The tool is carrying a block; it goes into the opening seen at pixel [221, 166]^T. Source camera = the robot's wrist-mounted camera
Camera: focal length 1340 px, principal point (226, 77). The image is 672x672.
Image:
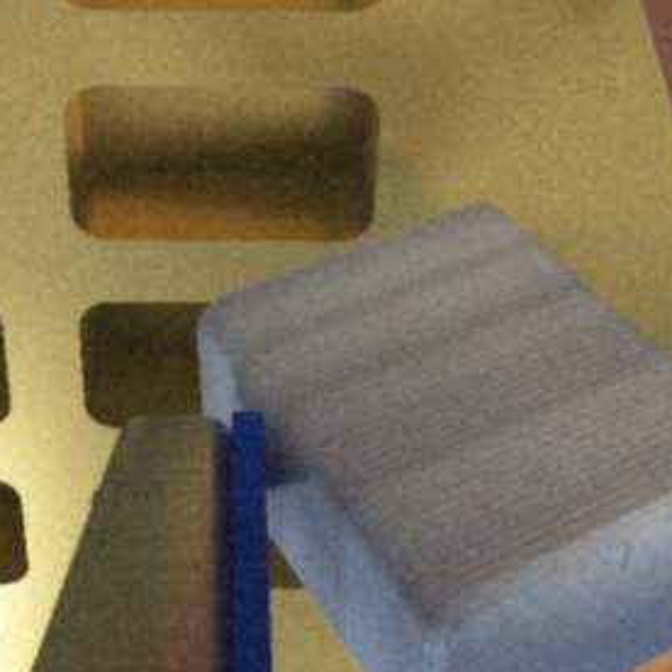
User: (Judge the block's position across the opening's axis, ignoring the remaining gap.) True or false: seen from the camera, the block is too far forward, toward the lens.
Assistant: False

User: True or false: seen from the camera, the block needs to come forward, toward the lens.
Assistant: True

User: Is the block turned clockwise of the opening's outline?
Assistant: No.

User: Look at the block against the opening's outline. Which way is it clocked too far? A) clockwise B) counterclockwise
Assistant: B

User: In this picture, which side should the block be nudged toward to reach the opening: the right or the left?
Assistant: It should be nudged toward the left.

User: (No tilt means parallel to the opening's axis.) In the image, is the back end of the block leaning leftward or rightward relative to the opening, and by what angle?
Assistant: Rightward, 28°

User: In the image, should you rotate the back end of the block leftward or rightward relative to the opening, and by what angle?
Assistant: Leftward, 28°

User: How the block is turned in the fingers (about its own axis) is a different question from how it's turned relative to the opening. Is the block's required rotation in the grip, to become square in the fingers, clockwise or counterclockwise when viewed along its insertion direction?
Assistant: Clockwise

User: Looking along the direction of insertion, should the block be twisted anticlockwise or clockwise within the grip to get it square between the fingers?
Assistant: clockwise

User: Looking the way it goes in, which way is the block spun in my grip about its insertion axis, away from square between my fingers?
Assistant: Counterclockwise
